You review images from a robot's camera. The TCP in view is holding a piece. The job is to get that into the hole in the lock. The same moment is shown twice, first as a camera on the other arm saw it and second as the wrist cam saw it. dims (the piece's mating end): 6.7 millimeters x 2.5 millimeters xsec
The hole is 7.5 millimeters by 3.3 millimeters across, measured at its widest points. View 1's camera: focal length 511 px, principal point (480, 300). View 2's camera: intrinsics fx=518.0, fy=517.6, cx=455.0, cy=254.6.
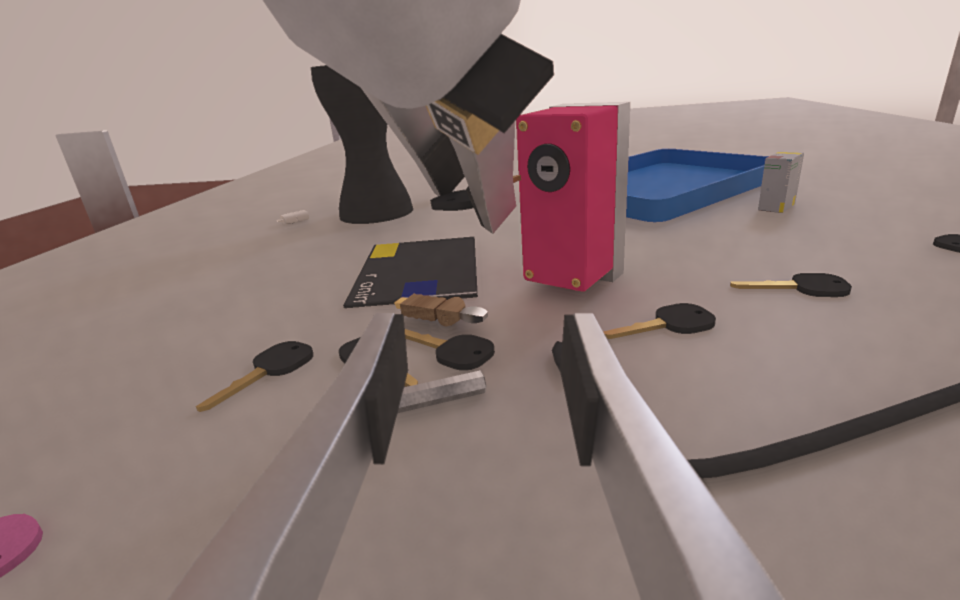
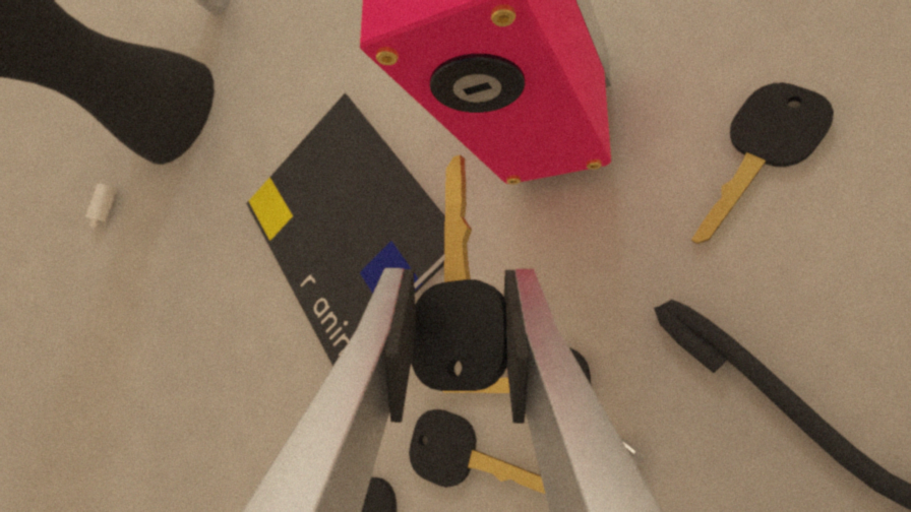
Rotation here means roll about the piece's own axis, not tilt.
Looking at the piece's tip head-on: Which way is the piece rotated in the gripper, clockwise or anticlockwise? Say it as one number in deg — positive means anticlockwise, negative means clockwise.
-31
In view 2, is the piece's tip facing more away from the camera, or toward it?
away
